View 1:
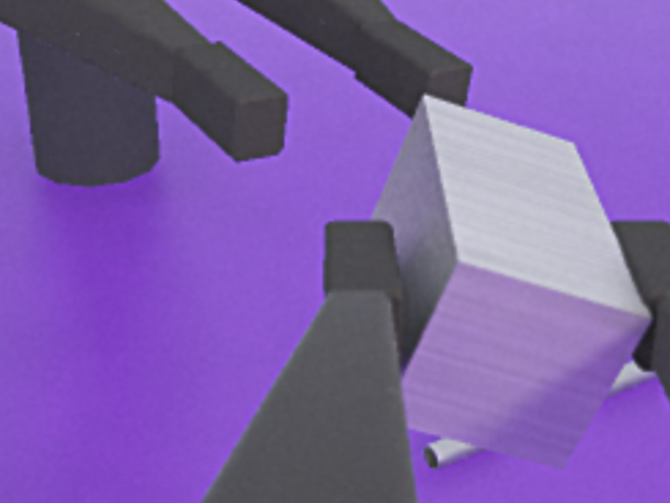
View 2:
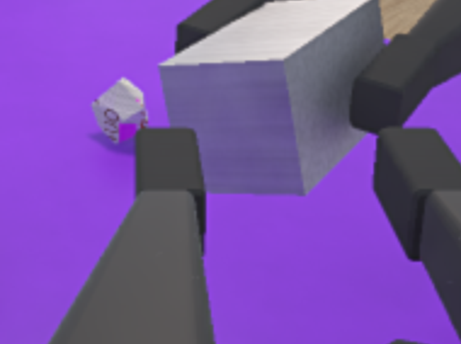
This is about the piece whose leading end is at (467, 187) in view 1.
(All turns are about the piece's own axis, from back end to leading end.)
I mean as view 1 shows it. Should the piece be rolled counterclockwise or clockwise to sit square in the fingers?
Counterclockwise
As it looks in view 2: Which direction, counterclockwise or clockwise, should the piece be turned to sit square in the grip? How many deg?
19 degrees clockwise
